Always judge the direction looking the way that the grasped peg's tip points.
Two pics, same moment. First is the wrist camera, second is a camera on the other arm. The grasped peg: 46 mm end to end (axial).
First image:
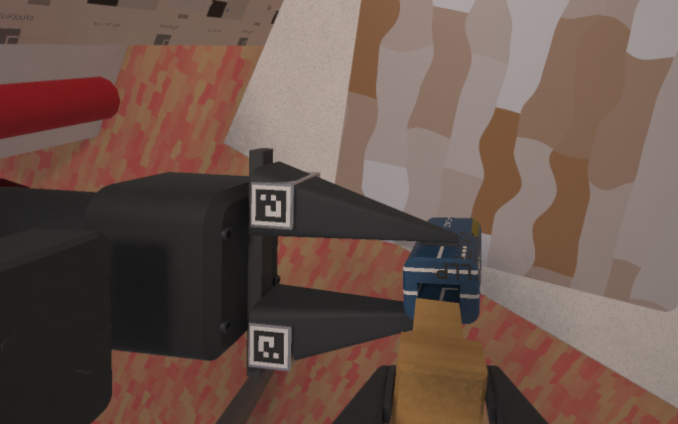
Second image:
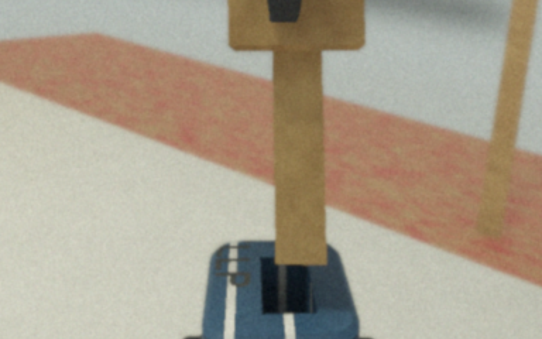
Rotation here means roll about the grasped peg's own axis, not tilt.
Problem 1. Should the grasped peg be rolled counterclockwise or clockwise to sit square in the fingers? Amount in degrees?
7° counterclockwise
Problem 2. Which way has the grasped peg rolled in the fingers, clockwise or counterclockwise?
Clockwise
